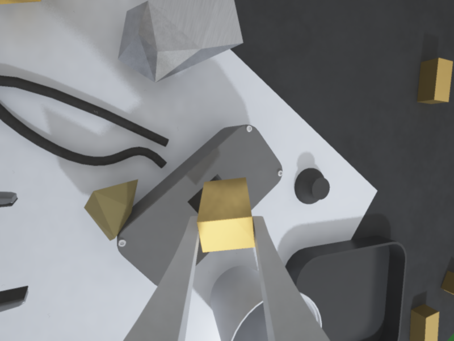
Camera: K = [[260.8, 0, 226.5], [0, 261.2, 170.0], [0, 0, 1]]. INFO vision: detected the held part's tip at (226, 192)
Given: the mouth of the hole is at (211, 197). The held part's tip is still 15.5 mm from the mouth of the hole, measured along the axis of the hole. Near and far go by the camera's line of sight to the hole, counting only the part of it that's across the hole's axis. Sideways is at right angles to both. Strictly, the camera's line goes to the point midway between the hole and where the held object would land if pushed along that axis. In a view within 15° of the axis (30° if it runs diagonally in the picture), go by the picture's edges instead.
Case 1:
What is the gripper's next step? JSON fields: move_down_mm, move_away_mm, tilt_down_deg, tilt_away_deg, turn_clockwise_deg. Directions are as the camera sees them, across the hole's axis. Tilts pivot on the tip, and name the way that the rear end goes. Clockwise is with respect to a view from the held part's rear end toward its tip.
{"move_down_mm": 7.9, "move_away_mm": -0.9, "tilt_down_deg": -26, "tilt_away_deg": 11, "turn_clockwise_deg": -29}
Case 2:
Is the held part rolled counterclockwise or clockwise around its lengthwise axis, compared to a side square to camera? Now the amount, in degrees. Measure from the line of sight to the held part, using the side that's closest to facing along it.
Counterclockwise, 7°
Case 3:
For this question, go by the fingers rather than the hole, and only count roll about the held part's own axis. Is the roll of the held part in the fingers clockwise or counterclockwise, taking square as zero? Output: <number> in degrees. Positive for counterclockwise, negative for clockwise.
7
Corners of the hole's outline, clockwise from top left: (187, 201), (217, 173), (233, 194), (205, 221)
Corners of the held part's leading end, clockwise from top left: (204, 181), (245, 177), (248, 202), (208, 206)
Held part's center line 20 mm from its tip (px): (226, 208)
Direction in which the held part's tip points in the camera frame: [0.00, -0.39, 0.92]
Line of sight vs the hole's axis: 23°
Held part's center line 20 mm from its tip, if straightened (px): (240, 198)
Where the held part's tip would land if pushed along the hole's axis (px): (217, 188)
